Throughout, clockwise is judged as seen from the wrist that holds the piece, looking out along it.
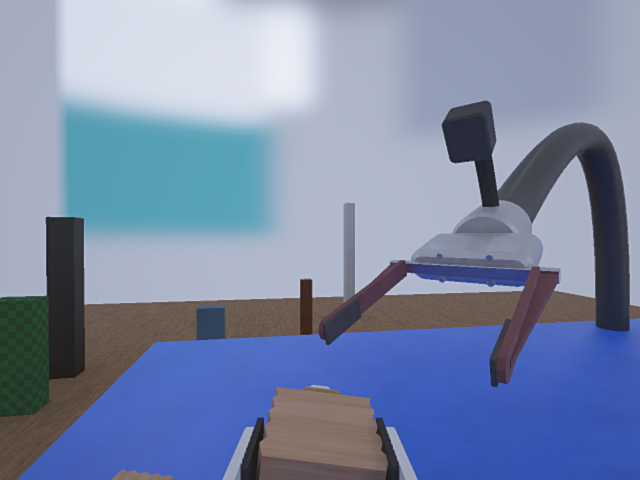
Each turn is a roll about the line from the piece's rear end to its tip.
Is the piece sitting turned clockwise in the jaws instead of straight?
yes
